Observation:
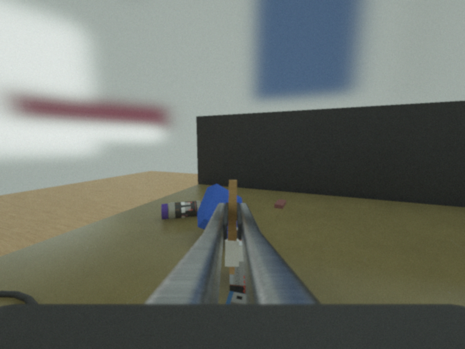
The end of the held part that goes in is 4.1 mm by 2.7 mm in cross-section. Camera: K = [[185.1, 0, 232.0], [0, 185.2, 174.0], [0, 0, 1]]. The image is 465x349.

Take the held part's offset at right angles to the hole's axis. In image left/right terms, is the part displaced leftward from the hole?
Yes

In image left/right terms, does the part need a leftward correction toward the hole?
No

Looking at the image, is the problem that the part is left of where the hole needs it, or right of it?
It's left of it.

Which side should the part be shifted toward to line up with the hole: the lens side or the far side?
the lens side
